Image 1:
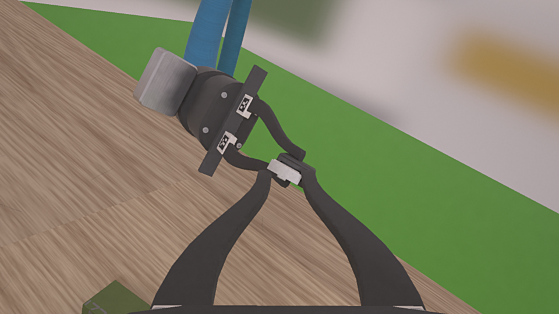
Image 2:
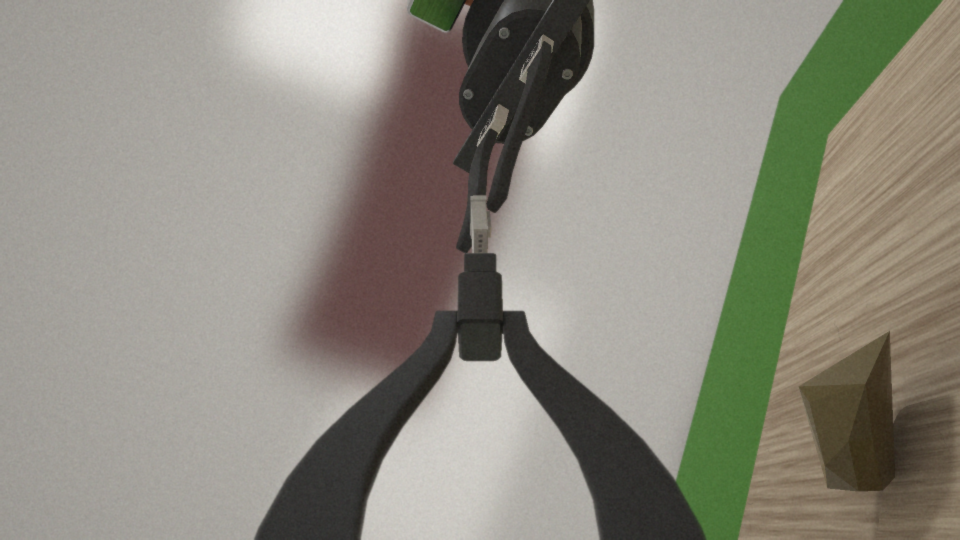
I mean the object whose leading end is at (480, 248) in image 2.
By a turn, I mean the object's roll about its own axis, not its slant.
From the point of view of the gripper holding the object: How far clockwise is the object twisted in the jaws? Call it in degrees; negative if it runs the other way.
29
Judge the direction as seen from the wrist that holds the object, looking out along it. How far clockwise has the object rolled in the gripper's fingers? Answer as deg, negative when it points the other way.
29
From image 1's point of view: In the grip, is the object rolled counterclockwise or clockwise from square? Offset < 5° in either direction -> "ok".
clockwise
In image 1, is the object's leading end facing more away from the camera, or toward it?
away
